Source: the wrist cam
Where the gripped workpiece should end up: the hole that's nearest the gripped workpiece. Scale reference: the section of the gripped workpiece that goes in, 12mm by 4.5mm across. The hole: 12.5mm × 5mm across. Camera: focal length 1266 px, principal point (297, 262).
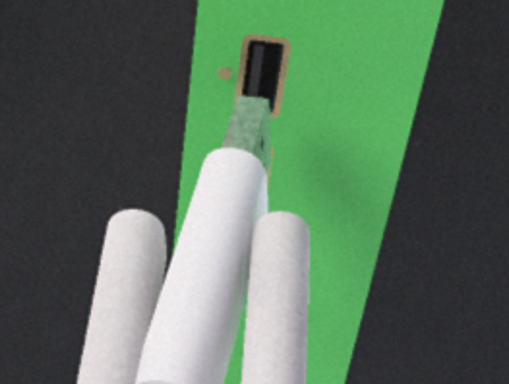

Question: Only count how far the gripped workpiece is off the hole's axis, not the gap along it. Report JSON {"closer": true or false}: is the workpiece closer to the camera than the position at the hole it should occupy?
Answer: {"closer": false}

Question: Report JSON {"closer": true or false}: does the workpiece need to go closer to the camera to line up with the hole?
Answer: {"closer": true}

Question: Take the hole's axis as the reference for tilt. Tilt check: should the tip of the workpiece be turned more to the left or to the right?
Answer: left

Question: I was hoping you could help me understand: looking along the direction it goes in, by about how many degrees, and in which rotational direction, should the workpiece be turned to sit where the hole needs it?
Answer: 8.3° clockwise

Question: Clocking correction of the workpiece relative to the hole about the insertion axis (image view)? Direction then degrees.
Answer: CW 8.3 deg

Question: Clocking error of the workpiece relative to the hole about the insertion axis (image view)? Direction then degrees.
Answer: CCW 8.3 deg

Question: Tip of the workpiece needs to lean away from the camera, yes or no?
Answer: Yes
